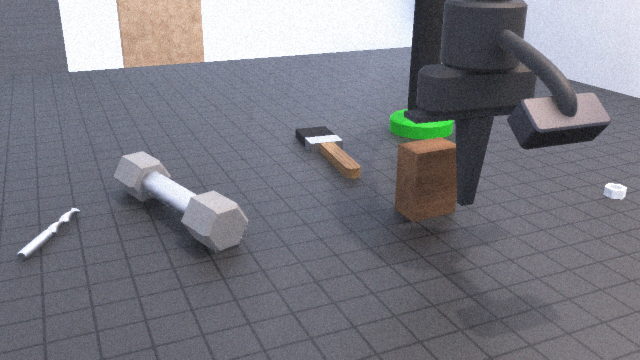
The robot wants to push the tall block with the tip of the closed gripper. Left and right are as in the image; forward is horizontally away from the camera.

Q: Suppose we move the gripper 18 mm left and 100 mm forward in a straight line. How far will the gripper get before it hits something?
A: About 34 mm
